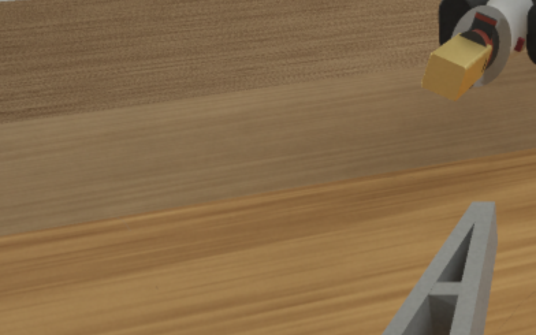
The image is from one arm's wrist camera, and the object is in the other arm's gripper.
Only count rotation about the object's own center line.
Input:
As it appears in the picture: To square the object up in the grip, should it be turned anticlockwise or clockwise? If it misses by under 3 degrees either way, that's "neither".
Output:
Anticlockwise
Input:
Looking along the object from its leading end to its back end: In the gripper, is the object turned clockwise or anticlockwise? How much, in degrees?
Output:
20 degrees clockwise
